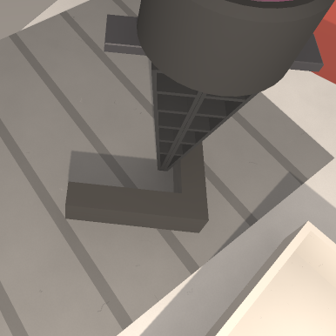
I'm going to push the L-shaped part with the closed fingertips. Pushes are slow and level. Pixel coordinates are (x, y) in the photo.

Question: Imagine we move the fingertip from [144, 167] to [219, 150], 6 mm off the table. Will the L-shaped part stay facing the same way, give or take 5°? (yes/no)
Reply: no
